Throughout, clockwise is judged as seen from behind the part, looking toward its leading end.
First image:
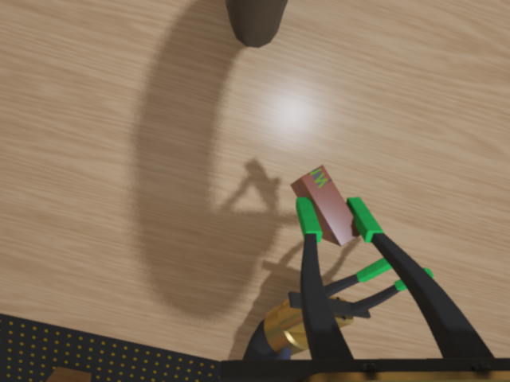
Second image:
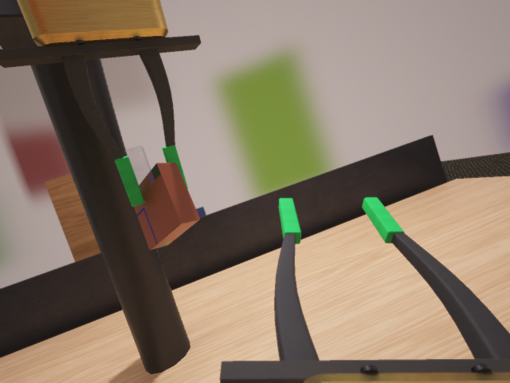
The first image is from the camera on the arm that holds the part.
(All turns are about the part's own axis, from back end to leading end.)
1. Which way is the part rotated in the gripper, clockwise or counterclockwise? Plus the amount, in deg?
29° counterclockwise
